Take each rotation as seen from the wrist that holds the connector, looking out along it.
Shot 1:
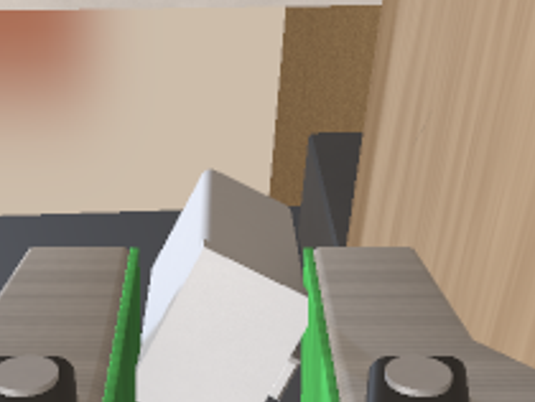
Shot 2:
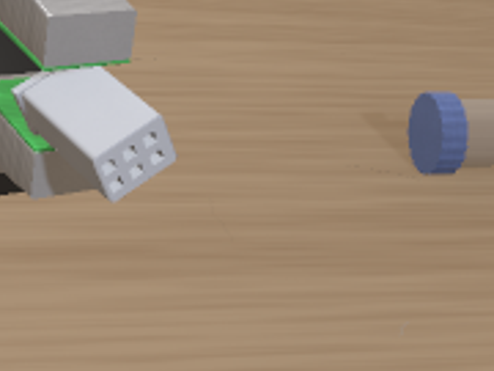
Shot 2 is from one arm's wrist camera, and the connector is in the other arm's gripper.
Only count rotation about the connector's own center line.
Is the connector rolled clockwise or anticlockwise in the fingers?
Clockwise
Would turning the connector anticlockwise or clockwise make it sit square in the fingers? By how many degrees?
27.3° anticlockwise
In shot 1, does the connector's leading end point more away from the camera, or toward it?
Away
